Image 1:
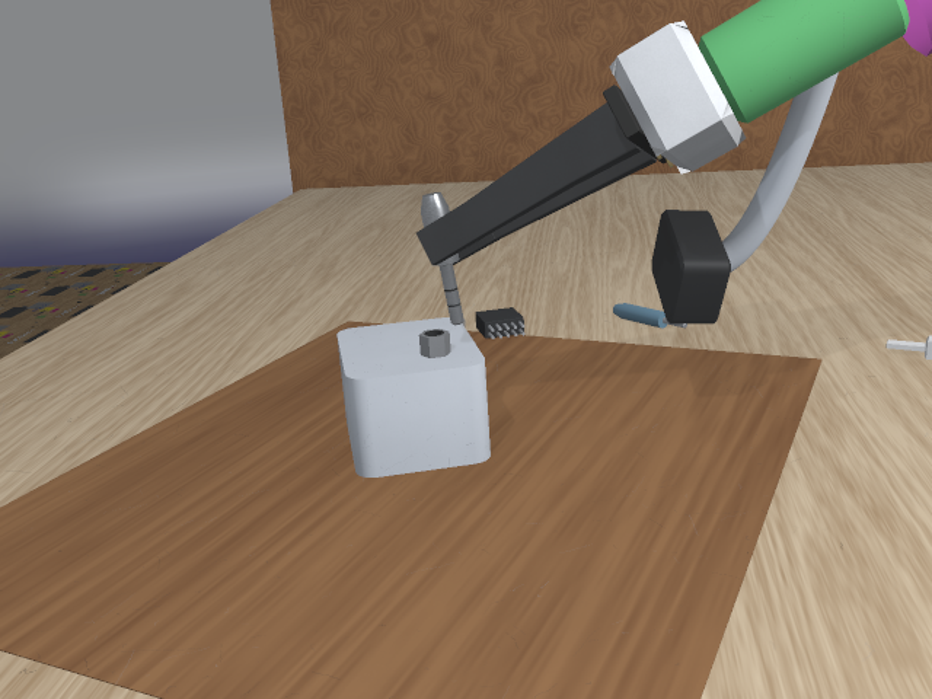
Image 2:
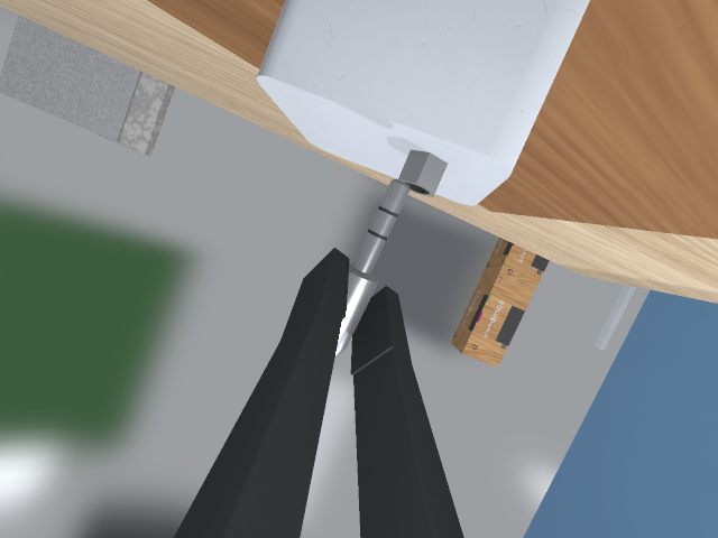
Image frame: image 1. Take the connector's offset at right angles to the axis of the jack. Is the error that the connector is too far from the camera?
Yes
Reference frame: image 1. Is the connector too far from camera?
Yes
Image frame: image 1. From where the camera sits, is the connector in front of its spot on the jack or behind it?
behind
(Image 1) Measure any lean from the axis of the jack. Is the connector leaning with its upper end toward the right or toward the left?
Its upper end is leaning toward the left.
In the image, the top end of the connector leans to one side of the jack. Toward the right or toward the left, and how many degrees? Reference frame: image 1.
Toward the left, 7°
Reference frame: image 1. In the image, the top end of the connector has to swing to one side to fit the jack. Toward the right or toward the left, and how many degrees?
Toward the right, 7°
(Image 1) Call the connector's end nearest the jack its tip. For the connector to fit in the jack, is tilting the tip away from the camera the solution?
Yes
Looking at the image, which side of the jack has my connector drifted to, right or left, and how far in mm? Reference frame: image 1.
Right, 11 mm
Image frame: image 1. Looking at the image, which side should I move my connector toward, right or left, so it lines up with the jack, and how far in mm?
Left, 11 mm
